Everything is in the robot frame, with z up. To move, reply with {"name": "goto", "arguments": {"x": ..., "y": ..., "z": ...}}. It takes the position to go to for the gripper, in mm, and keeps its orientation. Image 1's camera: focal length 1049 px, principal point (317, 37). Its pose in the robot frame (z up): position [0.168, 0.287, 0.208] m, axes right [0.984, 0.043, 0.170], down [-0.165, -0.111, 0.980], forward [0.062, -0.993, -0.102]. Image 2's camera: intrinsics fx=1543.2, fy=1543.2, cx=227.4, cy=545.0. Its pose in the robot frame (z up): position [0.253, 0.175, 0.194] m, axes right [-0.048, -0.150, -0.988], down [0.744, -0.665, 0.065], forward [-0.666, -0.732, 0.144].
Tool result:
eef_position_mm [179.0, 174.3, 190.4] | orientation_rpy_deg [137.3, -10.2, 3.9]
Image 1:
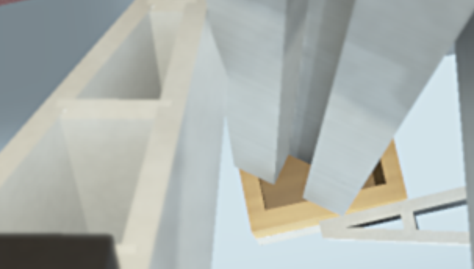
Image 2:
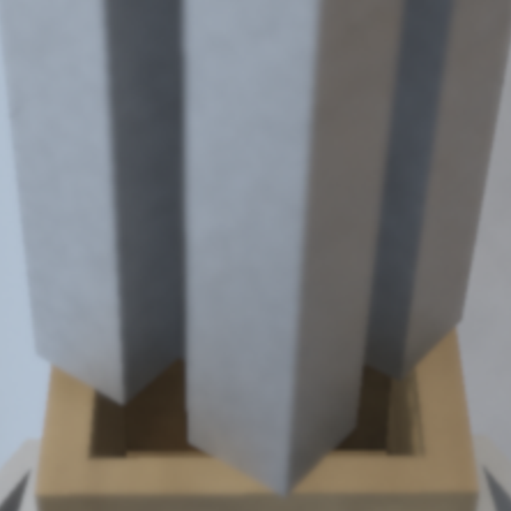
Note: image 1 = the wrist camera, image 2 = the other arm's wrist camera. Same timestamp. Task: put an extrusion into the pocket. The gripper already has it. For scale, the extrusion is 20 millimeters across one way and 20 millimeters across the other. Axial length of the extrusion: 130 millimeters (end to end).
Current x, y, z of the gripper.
[179.0, 174.3, 190.4]
